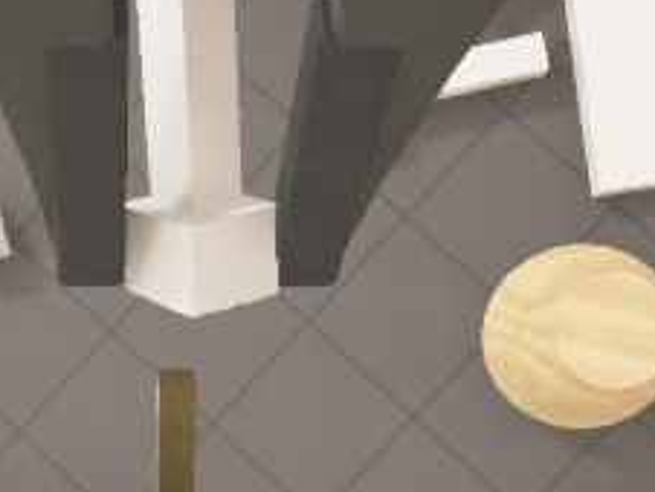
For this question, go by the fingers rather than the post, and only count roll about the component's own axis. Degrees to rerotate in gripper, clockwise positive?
+30.5°
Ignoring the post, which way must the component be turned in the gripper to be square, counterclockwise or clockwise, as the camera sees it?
It must be turned clockwise in the gripper.
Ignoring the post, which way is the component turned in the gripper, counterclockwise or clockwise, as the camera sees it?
It's turned counterclockwise in the gripper.
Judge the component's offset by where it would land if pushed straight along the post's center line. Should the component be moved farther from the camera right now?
No
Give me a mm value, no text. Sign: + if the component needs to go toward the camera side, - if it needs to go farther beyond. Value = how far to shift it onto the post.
7.0
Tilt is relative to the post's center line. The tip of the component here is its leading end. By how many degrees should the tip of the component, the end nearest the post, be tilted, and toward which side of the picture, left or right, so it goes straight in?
4.5° to the left
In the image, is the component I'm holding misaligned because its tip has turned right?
Yes
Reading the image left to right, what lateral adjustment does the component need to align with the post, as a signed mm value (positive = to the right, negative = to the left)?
-2.5 mm
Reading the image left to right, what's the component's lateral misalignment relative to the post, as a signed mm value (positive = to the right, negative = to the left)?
+2.5 mm
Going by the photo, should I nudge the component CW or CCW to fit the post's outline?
Nudge it 30.5° CW.
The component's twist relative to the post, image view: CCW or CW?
CCW
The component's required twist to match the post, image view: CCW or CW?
CW
